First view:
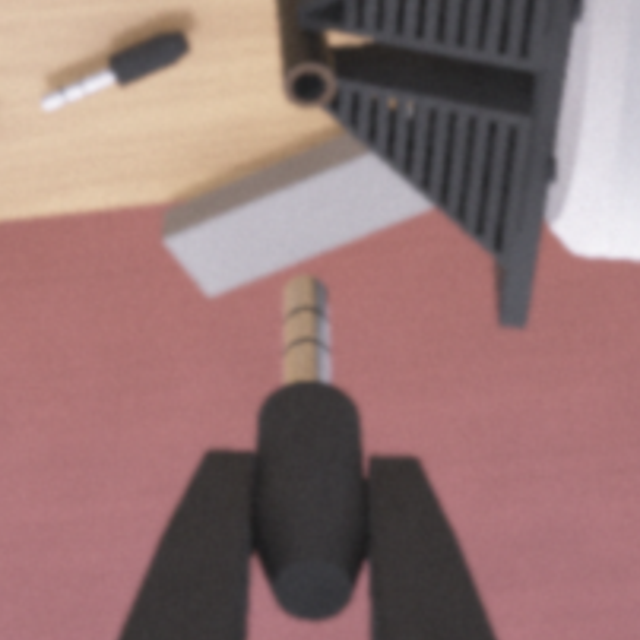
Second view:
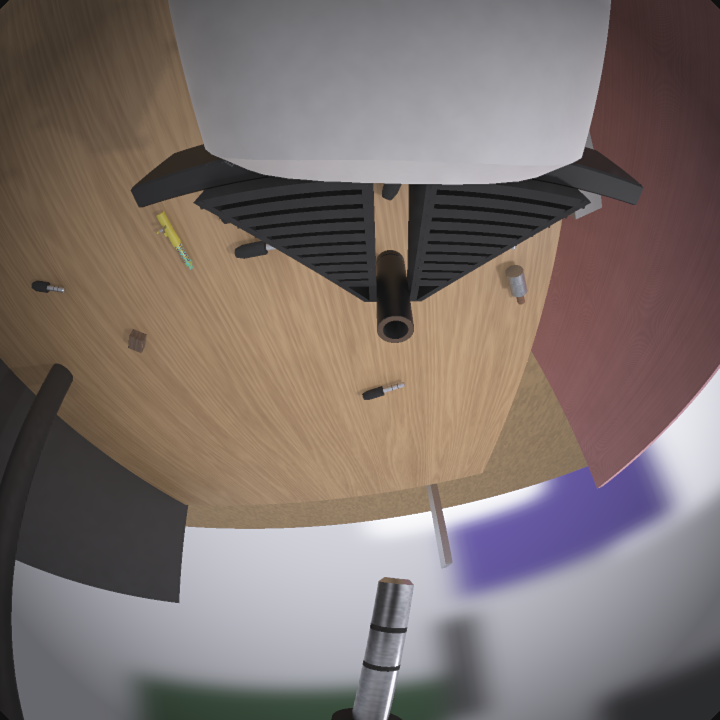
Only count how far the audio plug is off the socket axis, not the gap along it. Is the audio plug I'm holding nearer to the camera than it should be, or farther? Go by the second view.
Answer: It's farther than it should be.

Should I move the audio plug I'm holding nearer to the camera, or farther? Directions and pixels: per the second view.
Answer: I should move it nearer.

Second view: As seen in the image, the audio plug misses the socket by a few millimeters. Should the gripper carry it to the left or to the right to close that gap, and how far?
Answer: To the right, 1 mm

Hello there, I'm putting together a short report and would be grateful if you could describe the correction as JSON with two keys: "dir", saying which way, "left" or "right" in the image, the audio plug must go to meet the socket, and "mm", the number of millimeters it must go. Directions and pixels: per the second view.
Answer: {"dir": "right", "mm": 1}

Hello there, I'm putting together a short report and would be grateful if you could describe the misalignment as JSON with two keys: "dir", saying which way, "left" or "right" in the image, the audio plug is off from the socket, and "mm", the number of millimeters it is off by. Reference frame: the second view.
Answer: {"dir": "left", "mm": 1}

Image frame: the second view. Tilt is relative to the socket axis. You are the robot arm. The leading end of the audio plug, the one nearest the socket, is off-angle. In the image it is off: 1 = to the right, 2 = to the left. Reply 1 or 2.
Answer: 1

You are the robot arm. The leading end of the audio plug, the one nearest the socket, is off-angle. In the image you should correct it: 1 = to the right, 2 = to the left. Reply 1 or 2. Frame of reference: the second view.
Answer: 2

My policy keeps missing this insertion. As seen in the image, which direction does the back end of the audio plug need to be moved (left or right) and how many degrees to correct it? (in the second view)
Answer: Right, 8 degrees

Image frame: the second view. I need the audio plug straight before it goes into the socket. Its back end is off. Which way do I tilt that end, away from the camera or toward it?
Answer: Toward the camera.

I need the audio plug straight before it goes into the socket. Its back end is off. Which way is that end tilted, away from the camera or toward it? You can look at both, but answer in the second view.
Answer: Away from the camera.

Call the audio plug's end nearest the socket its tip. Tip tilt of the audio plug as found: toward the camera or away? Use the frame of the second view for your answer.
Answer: As found, the tip is tilted 2° toward the camera.
